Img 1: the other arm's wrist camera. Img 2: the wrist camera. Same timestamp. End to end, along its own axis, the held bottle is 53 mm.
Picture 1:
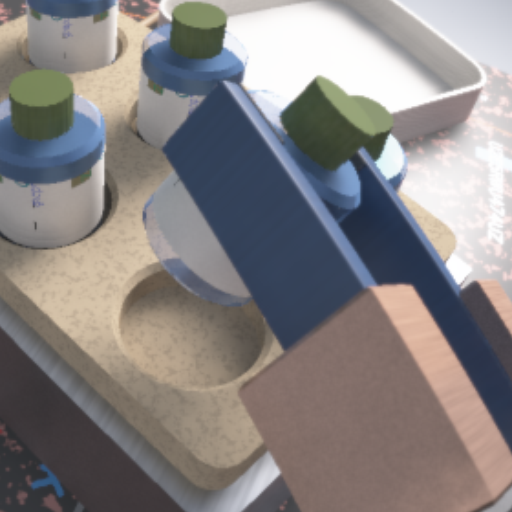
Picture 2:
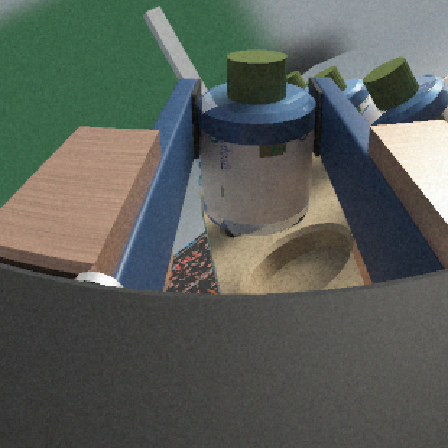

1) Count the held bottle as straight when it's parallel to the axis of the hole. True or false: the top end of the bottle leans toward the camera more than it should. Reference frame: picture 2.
True

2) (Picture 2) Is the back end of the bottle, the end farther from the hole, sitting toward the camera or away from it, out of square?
Toward the camera

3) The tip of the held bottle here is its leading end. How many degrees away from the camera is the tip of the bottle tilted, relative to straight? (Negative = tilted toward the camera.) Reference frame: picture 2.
18°

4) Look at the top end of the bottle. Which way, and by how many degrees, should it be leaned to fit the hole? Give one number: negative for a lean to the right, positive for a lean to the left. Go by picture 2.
+26°

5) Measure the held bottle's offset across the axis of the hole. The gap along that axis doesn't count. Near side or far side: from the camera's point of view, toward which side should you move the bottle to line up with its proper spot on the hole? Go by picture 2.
Near side

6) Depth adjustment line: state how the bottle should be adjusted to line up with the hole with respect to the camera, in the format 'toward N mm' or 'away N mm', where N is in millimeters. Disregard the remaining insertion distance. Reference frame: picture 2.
toward 3 mm

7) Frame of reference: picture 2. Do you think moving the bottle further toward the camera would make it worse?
No
